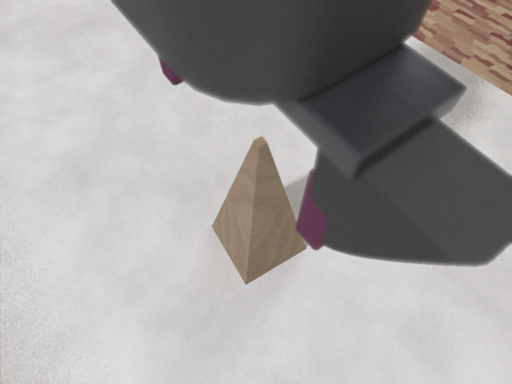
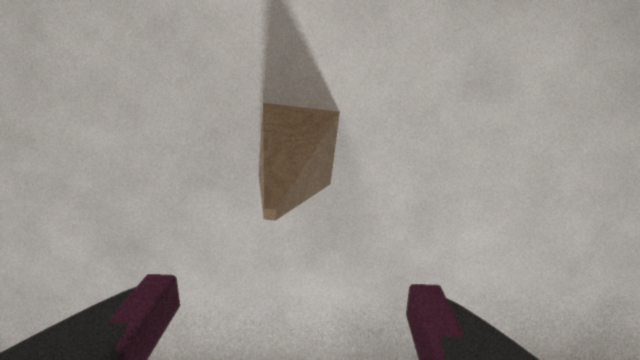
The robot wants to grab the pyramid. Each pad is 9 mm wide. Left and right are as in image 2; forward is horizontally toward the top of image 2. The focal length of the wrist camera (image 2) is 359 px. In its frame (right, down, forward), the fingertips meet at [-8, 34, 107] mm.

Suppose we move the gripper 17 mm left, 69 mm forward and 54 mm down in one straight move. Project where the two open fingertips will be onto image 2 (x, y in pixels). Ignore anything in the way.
[169, 51] and [347, 55]

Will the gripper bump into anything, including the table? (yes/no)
no

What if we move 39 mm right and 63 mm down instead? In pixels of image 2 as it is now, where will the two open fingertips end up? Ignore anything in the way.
[318, 209] and [467, 213]

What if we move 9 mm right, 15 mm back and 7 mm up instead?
[205, 349] and [439, 359]

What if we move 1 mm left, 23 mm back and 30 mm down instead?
[213, 295] and [384, 301]

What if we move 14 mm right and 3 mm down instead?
[229, 286] and [453, 294]

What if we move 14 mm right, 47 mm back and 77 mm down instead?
[273, 276] and [399, 281]
